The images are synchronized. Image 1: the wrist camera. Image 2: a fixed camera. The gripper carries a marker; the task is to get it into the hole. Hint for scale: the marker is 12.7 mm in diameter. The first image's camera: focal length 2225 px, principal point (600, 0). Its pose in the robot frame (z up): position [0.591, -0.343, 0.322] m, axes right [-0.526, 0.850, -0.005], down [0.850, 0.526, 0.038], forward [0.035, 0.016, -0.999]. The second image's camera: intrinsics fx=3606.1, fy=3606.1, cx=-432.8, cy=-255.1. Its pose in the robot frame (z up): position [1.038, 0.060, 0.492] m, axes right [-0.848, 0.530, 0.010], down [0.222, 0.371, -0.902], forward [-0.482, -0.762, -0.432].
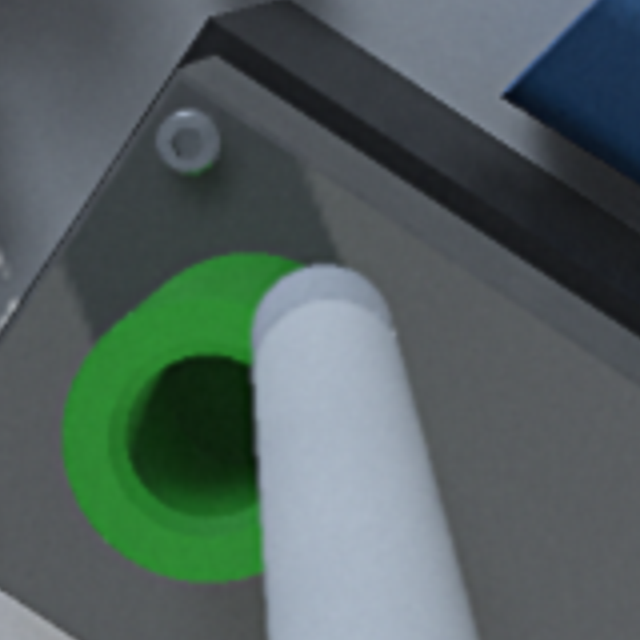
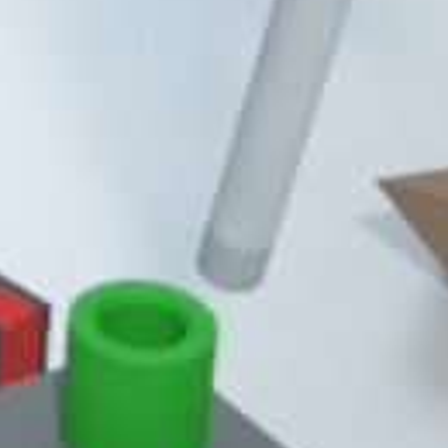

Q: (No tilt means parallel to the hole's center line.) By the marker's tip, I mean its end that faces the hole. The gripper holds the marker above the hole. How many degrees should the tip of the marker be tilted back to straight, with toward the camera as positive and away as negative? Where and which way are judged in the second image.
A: +9°
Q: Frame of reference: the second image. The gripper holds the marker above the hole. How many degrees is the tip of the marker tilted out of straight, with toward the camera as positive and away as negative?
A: -9°
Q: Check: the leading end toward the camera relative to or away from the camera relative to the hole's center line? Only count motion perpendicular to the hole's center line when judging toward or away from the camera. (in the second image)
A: Away
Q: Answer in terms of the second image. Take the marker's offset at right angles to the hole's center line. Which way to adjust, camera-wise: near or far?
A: Near.
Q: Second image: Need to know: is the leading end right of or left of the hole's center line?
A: Right
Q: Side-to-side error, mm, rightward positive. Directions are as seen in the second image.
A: 15 mm
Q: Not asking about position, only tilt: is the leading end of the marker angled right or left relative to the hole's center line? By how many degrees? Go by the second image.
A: 8 deg left
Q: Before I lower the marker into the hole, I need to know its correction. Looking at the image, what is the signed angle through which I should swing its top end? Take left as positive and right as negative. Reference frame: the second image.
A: 8°
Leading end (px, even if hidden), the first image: (322, 330)
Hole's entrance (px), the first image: (205, 439)
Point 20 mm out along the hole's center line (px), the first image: (163, 494)
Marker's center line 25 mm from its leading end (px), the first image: (336, 420)
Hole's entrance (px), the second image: (143, 320)
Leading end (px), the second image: (228, 272)
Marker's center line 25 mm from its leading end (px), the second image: (259, 172)
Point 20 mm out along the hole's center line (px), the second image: (151, 228)
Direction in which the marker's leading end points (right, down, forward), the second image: [-0.12, 0.81, 0.58]
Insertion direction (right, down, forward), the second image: [-0.01, 0.90, 0.43]
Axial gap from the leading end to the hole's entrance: 7 mm
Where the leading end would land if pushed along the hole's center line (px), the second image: (225, 304)
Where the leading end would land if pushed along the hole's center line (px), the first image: (331, 316)
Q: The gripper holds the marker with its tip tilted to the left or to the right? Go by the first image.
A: The tip is tilted to the left.
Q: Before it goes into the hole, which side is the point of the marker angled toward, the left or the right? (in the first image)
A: It's angled toward the left.
